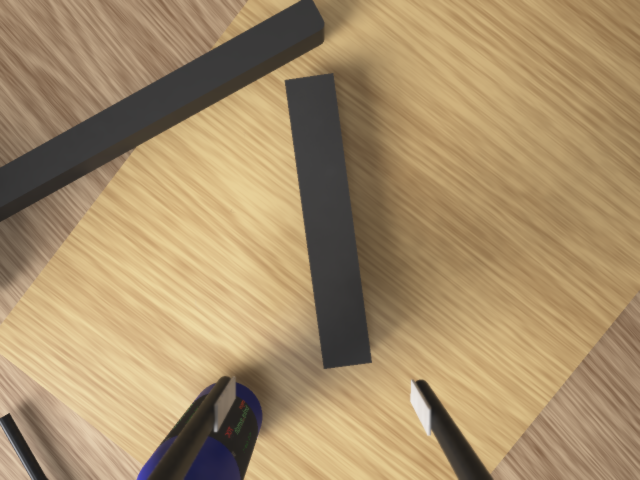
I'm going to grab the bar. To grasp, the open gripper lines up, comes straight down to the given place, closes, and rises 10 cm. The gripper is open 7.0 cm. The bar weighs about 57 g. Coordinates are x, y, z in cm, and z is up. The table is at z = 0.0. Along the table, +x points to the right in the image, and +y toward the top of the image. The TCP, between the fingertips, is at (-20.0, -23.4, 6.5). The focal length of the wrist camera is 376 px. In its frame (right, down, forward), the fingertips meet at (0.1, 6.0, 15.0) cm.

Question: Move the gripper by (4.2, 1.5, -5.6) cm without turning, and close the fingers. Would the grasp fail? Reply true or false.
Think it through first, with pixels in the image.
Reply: Open fingertips: (335, 318) and (464, 320)
Their height above the table: 0.8 cm
Way in: a finger hits the bar at (334, 329).
Answer: true

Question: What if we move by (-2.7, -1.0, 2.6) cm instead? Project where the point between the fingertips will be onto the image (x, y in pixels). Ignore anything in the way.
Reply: (241, 449)

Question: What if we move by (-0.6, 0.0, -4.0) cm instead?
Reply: (311, 355)

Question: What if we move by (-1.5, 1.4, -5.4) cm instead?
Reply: (296, 322)

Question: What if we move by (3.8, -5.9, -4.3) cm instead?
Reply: (397, 468)

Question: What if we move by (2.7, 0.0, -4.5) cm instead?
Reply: (374, 353)

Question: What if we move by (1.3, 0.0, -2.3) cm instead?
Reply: (350, 368)

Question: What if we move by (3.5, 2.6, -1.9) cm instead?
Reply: (402, 314)
